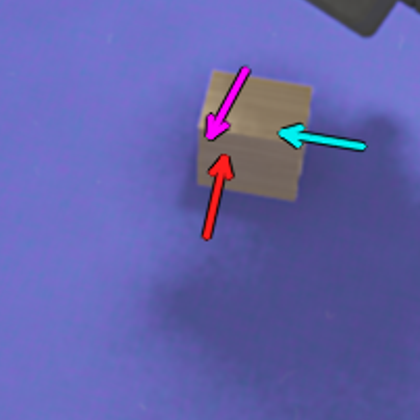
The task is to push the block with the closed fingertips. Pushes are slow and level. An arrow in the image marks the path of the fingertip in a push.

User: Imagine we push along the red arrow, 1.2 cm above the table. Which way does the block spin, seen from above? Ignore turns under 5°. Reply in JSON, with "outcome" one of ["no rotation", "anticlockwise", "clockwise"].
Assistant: {"outcome": "clockwise"}
